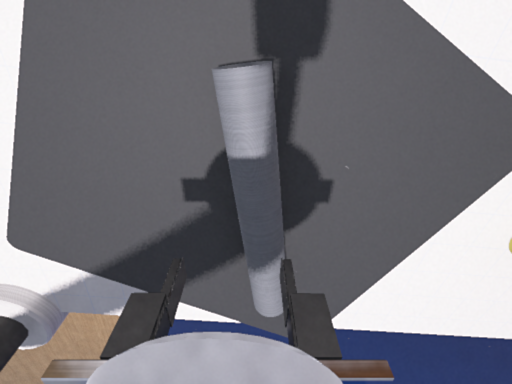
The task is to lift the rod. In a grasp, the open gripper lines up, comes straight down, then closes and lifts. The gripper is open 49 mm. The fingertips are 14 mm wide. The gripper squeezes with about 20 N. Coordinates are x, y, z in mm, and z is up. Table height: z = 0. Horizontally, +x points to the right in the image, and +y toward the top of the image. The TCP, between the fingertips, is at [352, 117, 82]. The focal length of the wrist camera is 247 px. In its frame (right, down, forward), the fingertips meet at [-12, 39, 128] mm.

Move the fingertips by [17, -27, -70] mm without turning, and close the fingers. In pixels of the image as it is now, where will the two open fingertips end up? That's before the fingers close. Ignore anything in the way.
[232, 223] and [292, 223]

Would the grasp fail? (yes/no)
no
